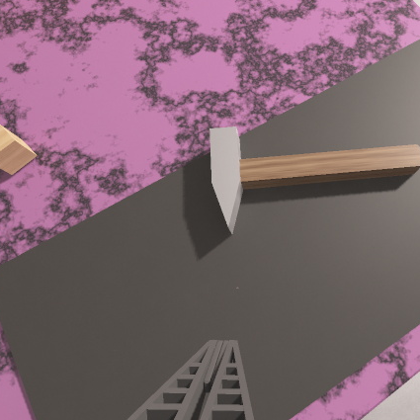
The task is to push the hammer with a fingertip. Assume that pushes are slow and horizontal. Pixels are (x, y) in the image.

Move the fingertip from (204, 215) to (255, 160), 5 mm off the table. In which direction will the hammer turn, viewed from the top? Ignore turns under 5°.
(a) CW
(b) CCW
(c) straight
b
